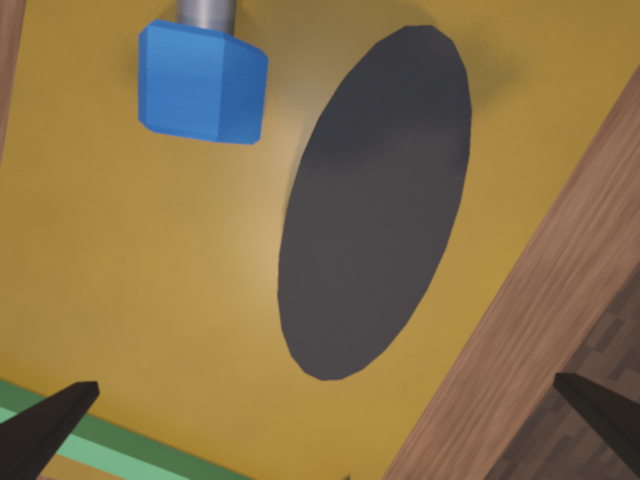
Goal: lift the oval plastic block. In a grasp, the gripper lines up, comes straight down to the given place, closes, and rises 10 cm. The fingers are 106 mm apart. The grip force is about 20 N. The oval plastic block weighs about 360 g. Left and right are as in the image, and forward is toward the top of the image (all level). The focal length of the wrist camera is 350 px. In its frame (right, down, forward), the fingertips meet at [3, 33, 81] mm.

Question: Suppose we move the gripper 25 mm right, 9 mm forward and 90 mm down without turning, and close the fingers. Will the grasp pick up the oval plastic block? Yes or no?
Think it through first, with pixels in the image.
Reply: Open fingertips: [258, 234] and [481, 233]
Their height above the table: 41 mm
Way in: clear.
Between the pads: nothing. They close 5 mm short of it.
Answer: No

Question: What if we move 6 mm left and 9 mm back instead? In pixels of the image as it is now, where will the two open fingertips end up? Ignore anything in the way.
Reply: [81, 418] and [524, 408]

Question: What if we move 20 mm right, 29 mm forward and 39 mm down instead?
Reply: [218, 219] and [553, 218]

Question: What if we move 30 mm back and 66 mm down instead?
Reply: [198, 337] and [440, 333]

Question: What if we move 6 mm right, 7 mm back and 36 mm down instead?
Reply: [183, 326] and [495, 322]
